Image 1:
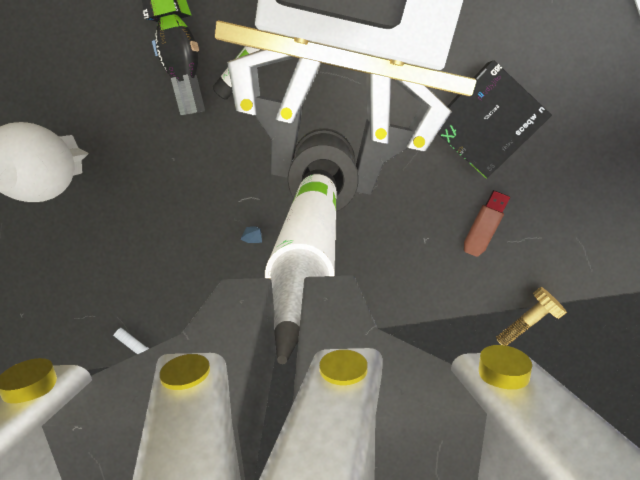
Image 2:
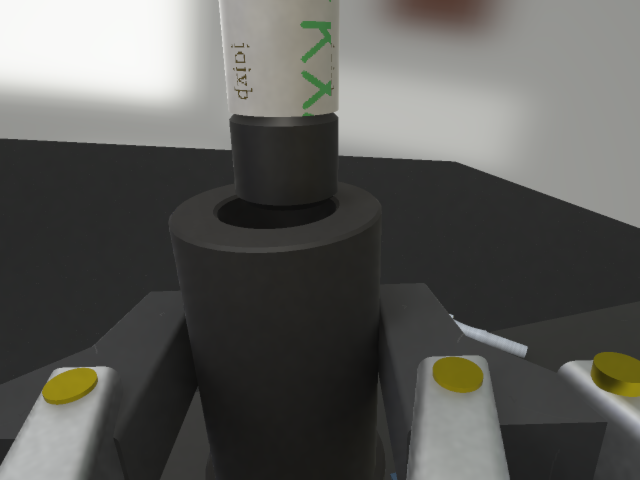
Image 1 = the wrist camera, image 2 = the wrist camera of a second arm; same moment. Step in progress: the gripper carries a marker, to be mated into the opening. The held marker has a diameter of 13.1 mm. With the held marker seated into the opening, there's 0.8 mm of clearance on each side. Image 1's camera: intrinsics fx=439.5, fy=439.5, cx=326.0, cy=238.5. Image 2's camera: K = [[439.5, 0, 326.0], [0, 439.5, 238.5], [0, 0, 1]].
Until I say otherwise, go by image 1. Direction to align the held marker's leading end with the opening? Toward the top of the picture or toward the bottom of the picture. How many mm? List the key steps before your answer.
Leading end at (318, 186), opening at (323, 180)
Gap along the axis ≈ 0.3 mm
Pushed straight in, it lands at (318, 186)
Its miss has a component of 6.2 px toward the bottom of the picture
Scale that way ≈ 2.7 px/mm
Offset = 6.2 / 2.7 = 2.3 mm
Answer: 2.3 mm up

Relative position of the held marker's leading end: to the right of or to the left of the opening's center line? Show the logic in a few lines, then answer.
Leading end at (318, 186), opening at (323, 180)
Gap along the axis ≈ 0.3 mm
Pushed straight in, it lands at (318, 186)
Its miss has a component of 4.4 px to the left
Scale that way ≈ 2.74 px/mm
Offset = 4.4 / 2.74 = 1.6 mm
Answer: Left

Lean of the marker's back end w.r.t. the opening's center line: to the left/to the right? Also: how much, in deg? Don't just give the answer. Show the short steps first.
Leading end at (318, 186)
50 mm back along its center line: (310, 227)
If it were straight, that would be at (315, 227)
The difference has a component of 5.1 px to the left
At about 3.88 px/mm, that's 5.1 / 3.88 = 1.3 mm
Its back end leans asin(1.3 / 50) = 1° that way, so its leading end points to the right
Answer: 1° left
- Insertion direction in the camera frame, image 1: [0.00, -0.32, 0.95]
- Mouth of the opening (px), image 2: (277, 205)
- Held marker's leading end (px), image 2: (287, 196)
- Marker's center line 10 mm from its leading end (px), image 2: (284, 116)
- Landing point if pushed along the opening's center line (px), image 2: (287, 198)

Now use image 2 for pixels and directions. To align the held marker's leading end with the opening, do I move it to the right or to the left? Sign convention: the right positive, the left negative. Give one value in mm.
-1.4

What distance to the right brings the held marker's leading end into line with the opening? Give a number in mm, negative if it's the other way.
-1.4
